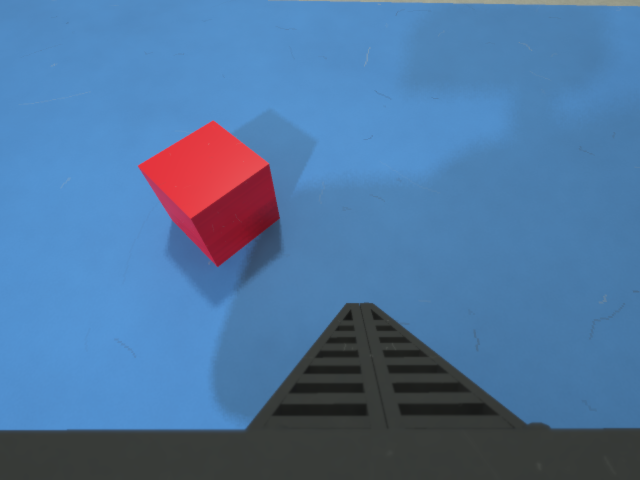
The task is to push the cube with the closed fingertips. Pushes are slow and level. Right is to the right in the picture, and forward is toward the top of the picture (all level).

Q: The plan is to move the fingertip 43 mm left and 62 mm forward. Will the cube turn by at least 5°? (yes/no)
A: yes

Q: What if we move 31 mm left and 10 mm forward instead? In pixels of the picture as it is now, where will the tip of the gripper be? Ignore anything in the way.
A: (262, 291)
